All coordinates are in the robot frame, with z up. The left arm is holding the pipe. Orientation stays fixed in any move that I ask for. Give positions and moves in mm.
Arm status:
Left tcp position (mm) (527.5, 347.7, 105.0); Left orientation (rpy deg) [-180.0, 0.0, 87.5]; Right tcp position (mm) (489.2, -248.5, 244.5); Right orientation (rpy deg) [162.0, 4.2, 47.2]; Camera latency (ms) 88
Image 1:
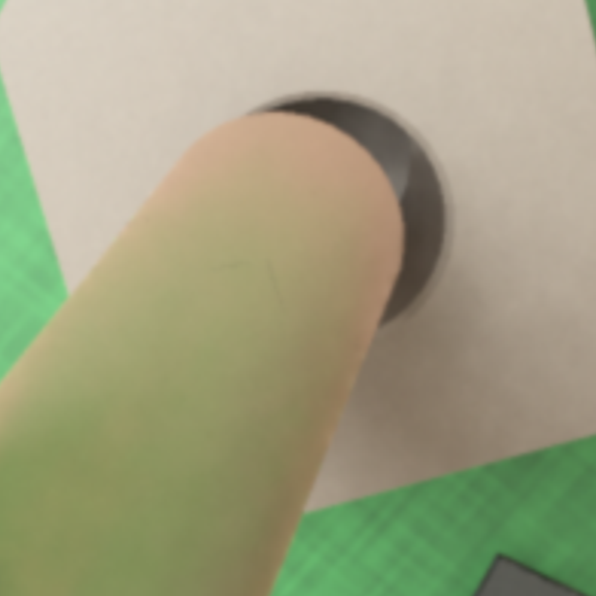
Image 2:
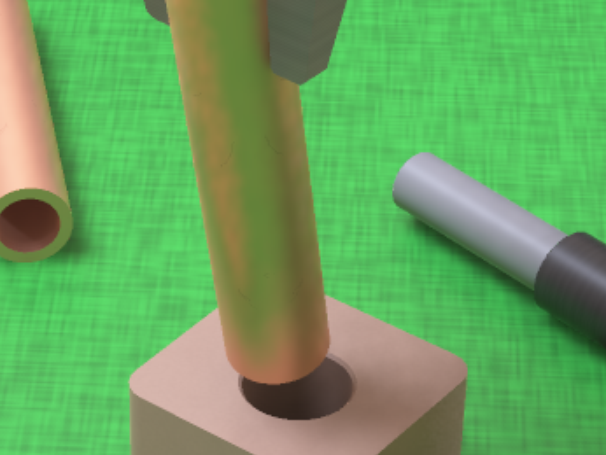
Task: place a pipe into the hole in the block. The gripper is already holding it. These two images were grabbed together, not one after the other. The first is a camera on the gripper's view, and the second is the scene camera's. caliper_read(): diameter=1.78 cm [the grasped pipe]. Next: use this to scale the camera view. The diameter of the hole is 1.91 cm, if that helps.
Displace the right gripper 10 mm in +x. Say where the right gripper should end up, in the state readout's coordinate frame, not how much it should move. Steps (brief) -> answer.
Now at (489.2, -248.5, 244.5)
Move by (10.0, 0.0, 0.0)
x: 489.2 + 10.0 = 499.2
y: -248.5 + 0.0 = -248.5
z: 244.5 + 0.0 = 244.5
Final answer: (499.2, -248.5, 244.5)

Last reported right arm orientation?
[162.0, 4.2, 47.2]
